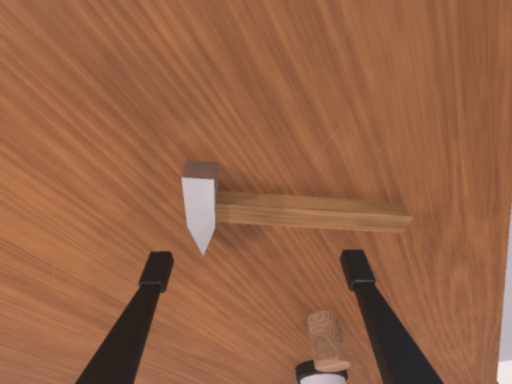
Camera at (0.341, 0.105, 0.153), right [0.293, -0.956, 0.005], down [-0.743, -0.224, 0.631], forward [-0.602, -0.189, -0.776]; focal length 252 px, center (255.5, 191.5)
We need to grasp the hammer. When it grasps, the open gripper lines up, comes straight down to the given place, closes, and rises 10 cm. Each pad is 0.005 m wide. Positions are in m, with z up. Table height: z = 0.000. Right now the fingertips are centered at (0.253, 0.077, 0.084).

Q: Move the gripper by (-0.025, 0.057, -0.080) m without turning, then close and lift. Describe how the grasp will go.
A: It slips out as the fingers close.

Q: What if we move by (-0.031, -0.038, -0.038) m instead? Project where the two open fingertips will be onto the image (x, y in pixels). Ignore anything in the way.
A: (241, 247) and (353, 246)

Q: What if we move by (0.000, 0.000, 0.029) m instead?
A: (152, 324) and (361, 322)

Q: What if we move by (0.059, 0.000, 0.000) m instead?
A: (191, 141) and (436, 138)

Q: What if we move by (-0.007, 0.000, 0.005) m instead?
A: (168, 274) and (336, 273)

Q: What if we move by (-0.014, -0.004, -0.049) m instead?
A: (197, 206) and (314, 204)

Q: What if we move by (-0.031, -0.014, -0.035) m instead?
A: (204, 243) and (321, 242)
